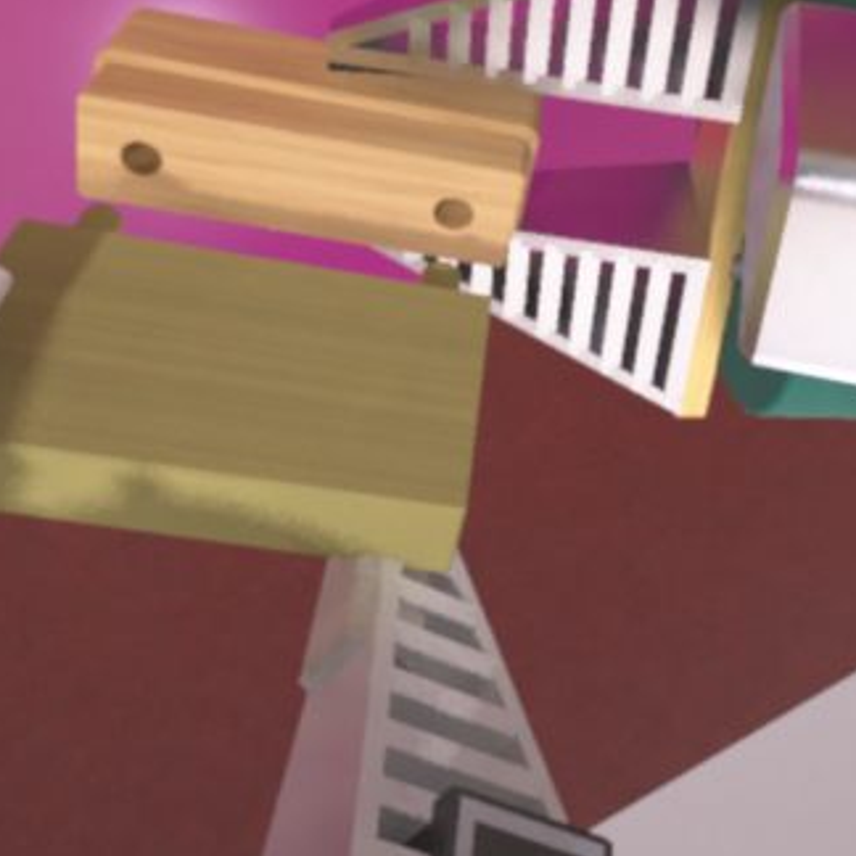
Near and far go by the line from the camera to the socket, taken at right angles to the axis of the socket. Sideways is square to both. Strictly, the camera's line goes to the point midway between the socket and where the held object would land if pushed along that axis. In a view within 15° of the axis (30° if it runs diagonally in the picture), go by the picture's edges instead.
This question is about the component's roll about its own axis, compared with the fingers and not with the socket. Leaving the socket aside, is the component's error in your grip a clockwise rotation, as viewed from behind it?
No
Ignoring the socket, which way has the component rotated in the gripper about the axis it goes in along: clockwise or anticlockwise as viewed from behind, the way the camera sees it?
anticlockwise
